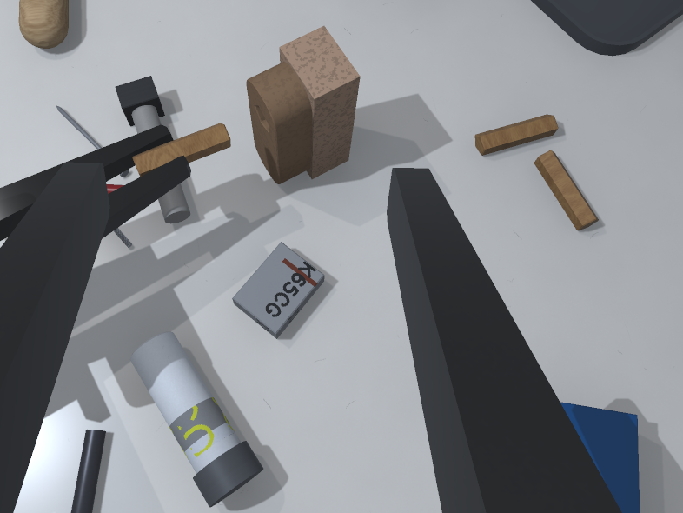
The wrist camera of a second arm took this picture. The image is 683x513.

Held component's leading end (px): [226, 133]
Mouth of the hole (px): [262, 118]
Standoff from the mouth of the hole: 18.4 mm
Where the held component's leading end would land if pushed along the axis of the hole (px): [261, 116]

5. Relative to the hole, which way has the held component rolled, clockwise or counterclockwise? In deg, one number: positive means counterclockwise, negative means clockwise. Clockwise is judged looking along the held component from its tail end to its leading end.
-2

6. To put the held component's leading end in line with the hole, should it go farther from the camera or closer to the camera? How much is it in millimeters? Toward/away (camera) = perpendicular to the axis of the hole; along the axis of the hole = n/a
Unclear from this view: somewhere between 6.0 mm closer and 4.0 mm farther. I'd look again from closer, or from another side.

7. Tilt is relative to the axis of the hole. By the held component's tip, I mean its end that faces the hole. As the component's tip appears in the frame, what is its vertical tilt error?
Tip tilted down

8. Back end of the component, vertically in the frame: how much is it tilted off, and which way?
5°, up

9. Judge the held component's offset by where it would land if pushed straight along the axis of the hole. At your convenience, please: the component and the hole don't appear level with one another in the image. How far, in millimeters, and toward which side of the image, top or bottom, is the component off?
Toward the top, 0.8 mm

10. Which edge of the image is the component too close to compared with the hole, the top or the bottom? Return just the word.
top
